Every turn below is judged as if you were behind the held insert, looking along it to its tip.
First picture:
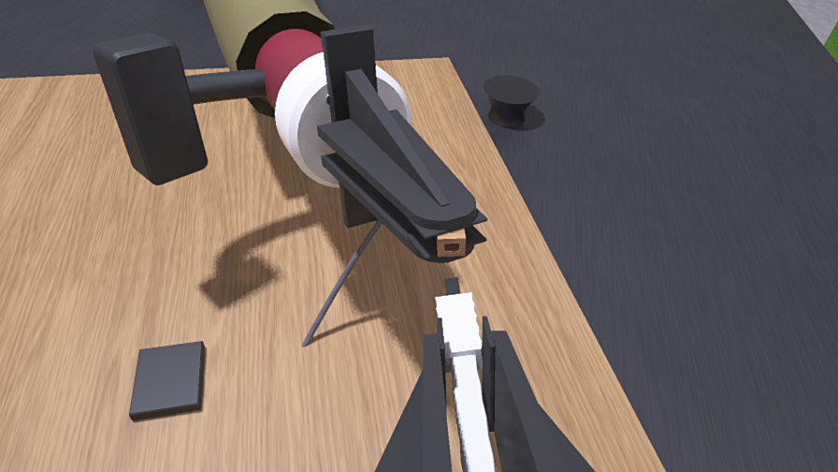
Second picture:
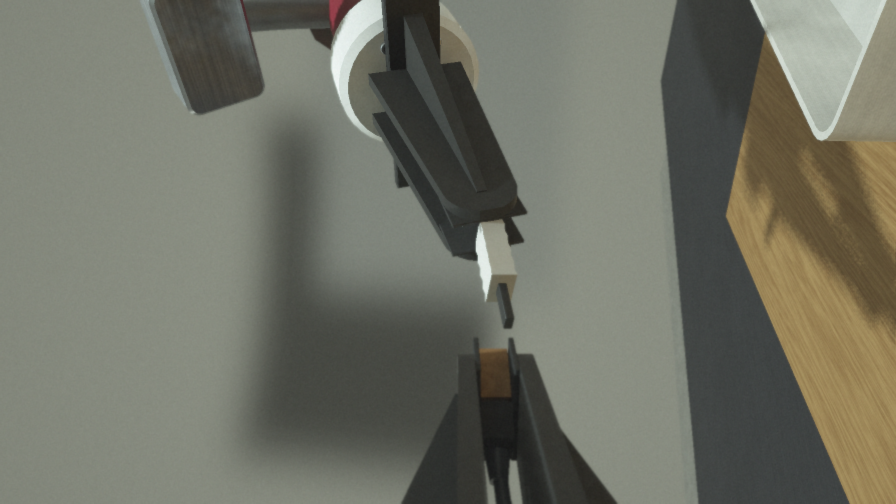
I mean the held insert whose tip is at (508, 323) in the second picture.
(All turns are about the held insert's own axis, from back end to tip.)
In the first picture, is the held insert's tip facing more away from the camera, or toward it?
away
